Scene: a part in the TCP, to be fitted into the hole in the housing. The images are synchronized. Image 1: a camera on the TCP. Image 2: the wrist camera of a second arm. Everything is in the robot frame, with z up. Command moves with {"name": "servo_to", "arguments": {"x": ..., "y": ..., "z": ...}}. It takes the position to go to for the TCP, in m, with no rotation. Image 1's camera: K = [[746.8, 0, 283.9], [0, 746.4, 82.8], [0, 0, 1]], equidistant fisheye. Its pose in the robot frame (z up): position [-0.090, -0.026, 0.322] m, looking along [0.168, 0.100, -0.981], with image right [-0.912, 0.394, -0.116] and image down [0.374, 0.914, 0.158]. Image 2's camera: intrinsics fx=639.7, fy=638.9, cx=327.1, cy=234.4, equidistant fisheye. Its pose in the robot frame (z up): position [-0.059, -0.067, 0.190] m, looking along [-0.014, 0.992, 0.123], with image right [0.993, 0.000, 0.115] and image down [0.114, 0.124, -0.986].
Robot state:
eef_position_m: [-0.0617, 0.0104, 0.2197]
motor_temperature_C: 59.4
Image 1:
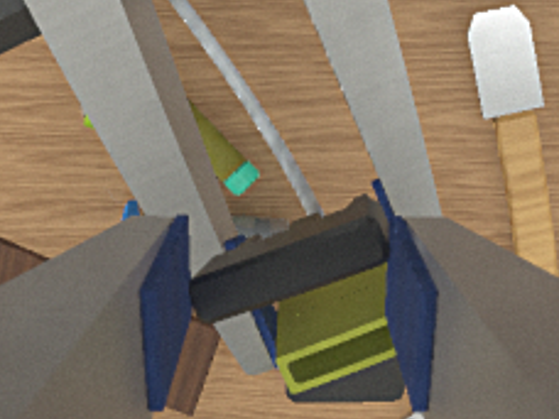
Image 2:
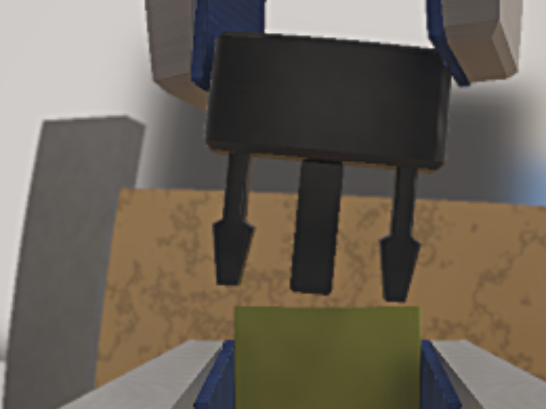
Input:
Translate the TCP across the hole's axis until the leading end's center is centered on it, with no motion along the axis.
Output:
{"name": "servo_to", "arguments": {"x": -0.0596, "y": 0.0383, "z": 0.2199}}

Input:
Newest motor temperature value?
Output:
59.4 C

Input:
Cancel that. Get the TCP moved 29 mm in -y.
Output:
{"name": "servo_to", "arguments": {"x": -0.0617, "y": -0.0186, "z": 0.2197}}
